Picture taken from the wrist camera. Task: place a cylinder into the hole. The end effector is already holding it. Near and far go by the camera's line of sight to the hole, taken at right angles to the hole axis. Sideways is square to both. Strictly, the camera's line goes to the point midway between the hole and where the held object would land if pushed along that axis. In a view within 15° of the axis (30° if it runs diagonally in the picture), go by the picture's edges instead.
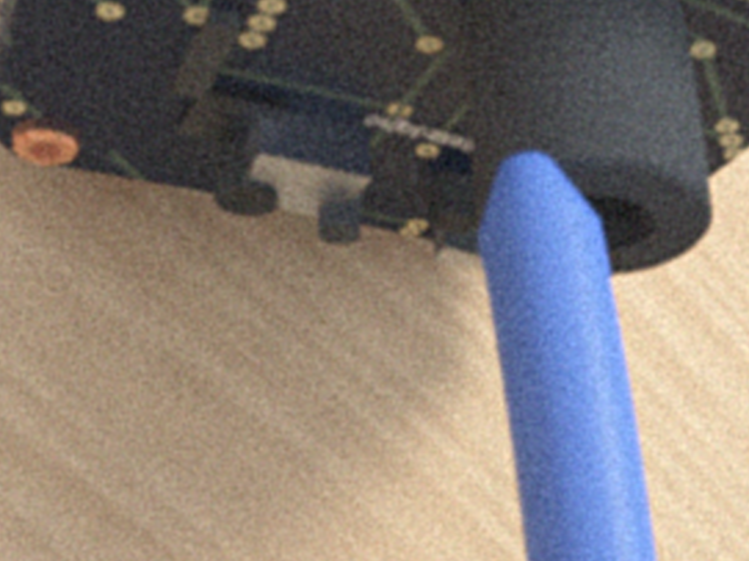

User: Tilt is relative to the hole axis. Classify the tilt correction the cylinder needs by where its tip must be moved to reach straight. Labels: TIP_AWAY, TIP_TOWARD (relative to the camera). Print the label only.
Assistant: TIP_AWAY
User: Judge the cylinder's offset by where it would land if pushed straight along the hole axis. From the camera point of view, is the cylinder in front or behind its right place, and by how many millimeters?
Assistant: In front, 8.6 mm
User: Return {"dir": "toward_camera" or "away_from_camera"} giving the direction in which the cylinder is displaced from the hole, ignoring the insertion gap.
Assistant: {"dir": "toward_camera"}
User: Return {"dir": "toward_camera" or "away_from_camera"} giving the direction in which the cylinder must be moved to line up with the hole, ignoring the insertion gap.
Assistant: {"dir": "away_from_camera"}
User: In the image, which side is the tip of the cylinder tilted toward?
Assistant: Left
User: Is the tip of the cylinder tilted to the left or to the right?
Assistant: The tip is tilted to the left.
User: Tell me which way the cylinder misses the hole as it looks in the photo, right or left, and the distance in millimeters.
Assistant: Left, 4.2 millimeters
